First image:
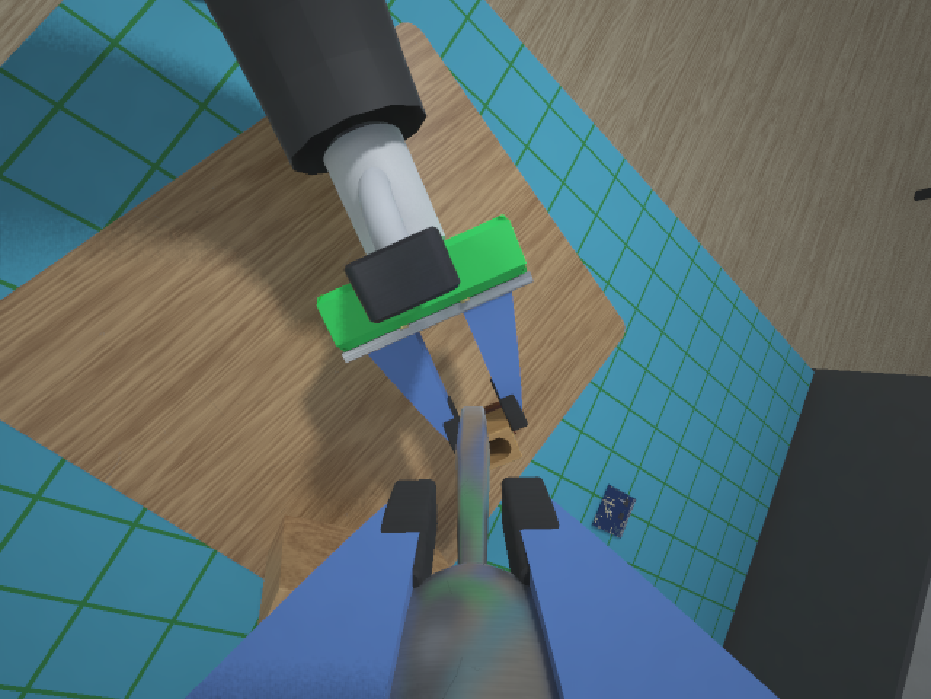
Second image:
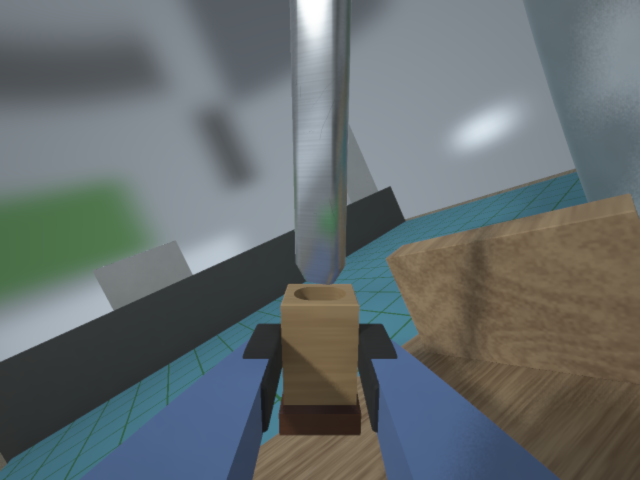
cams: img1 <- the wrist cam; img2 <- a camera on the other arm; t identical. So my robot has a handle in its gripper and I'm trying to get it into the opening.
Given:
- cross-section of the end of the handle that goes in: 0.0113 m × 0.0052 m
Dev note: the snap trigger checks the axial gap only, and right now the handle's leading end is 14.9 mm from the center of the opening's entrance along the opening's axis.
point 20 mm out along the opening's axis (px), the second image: (320, 236)
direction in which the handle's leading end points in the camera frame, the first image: [0.02, -0.08, 1.00]
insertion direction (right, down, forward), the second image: [0.00, 0.98, 0.18]
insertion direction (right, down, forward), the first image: [0.00, -0.12, 0.99]

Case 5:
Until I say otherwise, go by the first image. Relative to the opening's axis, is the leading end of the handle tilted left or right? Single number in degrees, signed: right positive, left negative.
1
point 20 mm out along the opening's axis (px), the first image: (497, 468)
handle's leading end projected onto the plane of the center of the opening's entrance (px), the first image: (472, 401)

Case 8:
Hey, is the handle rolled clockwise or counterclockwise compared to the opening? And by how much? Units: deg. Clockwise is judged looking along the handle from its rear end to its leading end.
clockwise, 22°

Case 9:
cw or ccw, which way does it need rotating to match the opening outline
ccw
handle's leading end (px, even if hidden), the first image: (472, 409)

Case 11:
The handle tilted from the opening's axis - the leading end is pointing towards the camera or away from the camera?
away
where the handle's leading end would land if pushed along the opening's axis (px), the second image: (319, 341)
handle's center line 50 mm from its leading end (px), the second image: (319, 15)
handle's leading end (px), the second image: (319, 280)
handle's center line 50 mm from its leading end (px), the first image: (472, 446)

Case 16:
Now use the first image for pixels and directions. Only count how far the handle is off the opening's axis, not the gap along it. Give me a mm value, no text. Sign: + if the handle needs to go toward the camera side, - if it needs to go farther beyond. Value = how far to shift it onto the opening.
-28

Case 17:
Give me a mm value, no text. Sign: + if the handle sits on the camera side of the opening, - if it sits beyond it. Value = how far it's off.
28

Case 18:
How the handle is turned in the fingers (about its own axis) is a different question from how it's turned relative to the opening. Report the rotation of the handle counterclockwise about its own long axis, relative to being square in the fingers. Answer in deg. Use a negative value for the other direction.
0
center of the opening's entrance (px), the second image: (320, 293)
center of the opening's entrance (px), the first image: (494, 451)

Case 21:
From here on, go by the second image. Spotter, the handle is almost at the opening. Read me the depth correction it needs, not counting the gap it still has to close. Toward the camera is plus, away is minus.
-29 mm
